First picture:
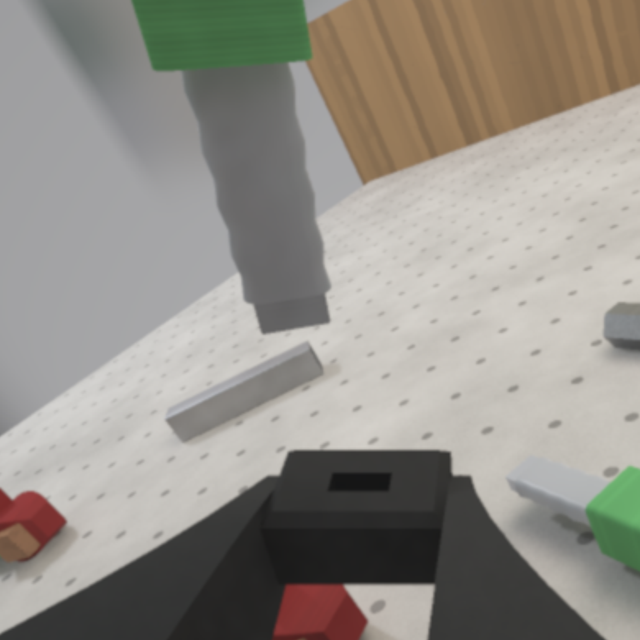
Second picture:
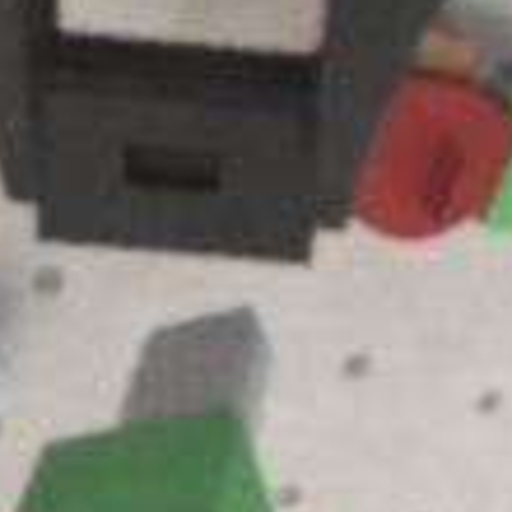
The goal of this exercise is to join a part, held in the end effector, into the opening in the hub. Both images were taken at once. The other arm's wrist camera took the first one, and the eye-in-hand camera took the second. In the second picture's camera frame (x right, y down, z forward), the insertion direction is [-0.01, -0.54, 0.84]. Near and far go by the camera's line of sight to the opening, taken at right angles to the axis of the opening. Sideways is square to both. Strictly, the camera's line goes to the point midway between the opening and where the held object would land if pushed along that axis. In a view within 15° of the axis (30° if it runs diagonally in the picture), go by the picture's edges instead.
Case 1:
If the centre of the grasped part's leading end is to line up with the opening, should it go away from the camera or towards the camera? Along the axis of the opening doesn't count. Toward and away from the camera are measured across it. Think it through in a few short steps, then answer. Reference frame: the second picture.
The second picture: tip at (211,336), opening at (171,168)
The first picture: tip at (295,321), opening at (360,482)
Let g be the gap along the axis, d the offset away from the second picture's camera, and s the offset to the right in the second picture
s ≈ 8.5 mm
In the second picture it looks 12.9 mm out along the axis: 0.36 g + 0.93 d - 0.06 s = 12.9
In the first picture it looks 24.9 mm out along the axis: 0.75 g + 0.57 d + 0.34 s = 24.9
Solving: g = 26.1 mm, d = 4.3 mm
=> towards
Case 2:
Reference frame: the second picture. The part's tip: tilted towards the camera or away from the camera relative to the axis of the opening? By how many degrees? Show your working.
If it were straight, the part would be seen about 25° from end-on
It's seen about 24° from end-on
Its rear end leans 25 - 24 = 1° towards the camera, so its tip points away from the camera
=> 1° away
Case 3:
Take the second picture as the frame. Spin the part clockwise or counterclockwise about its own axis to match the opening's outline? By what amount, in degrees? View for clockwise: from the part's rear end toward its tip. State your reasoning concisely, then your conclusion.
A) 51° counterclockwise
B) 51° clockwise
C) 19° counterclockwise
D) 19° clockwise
Across its tip, its midline runs from (163,347) to (260,325)
Matched to the opening, that would run from (161,331) to (262,340)
So it's rolled about 19° counterclockwise
=> D
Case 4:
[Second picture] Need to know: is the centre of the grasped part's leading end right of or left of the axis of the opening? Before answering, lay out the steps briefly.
Tip at (211,336), opening at (171,168)
Gap along the axis ≈ 26.2 mm
Pushed straight in, it lands at (238,233)
Its miss has a component of 83.0 px right
Scale that way ≈ 9.75 px/mm
Offset = 83.0 / 9.75 = 8.5 mm
=> right
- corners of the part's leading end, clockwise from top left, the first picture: (261,320), (325,309), (329,323), (263,334)
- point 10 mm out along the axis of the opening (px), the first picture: (351,435)
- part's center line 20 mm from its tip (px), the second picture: (187,428)
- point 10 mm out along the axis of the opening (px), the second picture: (159,202)
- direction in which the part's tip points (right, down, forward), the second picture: [-0.01, -0.51, 0.86]
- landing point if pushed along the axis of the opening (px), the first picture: (324,457)
